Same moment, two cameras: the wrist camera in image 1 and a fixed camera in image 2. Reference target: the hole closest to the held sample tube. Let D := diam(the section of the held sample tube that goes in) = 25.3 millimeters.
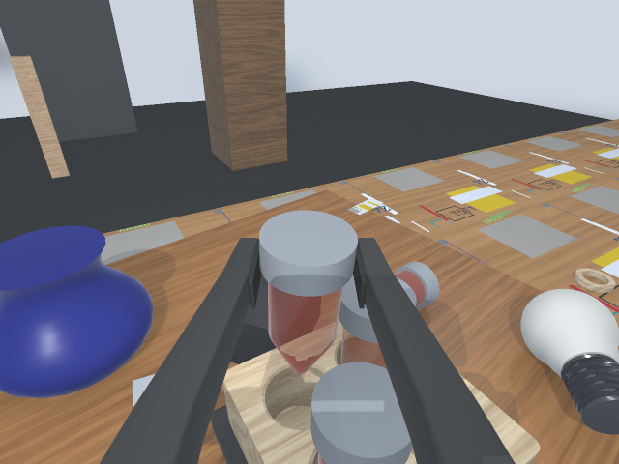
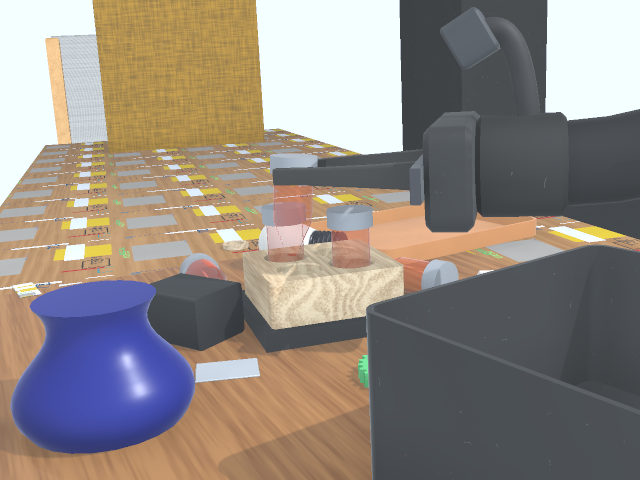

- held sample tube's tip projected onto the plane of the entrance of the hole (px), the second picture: (292, 268)
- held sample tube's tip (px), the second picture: (291, 255)
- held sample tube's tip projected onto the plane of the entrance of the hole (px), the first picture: (300, 382)
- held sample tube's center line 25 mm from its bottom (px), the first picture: (302, 324)
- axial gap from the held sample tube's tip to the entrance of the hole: 9.4 mm
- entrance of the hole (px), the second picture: (300, 268)
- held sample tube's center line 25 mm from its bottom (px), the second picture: (292, 217)
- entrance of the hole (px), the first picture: (300, 393)
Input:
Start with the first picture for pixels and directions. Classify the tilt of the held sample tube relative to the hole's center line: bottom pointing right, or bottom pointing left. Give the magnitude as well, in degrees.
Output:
2° left
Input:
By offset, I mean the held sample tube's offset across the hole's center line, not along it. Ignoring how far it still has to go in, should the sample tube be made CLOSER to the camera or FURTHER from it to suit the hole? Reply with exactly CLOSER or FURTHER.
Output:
CLOSER
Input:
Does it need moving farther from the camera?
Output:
No.
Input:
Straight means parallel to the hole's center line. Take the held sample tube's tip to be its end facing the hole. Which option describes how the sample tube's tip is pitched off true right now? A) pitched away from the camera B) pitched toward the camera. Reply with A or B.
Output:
A
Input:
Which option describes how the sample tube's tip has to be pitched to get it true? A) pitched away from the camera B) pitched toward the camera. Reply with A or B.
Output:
B
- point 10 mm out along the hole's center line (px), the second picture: (299, 254)
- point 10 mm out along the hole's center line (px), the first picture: (300, 376)
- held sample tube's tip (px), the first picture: (300, 367)
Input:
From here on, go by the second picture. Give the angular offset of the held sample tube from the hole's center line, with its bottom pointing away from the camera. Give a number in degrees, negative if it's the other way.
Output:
-1
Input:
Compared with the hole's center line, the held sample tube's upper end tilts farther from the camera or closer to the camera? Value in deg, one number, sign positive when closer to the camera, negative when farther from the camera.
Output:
-1
